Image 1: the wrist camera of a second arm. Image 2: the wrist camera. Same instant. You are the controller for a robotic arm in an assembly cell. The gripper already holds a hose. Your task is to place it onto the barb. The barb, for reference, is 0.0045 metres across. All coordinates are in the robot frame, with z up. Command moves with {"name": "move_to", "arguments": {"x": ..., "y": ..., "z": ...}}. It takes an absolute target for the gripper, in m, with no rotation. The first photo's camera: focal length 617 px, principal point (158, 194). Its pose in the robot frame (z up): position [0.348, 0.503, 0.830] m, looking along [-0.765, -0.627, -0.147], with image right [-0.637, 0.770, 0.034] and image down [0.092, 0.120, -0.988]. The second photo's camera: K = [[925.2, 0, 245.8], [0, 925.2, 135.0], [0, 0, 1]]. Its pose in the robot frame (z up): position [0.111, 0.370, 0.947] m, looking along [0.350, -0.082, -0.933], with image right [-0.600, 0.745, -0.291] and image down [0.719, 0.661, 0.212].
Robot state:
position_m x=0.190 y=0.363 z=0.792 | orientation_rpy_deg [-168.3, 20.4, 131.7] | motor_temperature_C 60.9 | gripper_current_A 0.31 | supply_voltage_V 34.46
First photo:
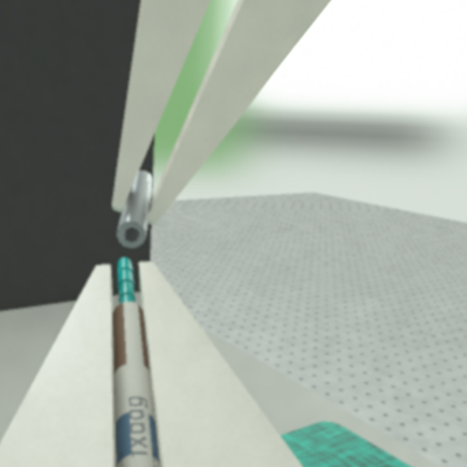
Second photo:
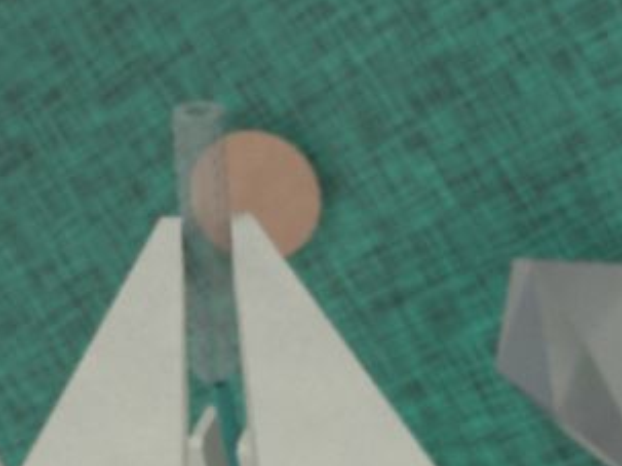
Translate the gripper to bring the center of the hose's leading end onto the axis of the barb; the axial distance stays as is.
{"name": "move_to", "arguments": {"x": 0.191, "y": 0.361, "z": 0.787}}
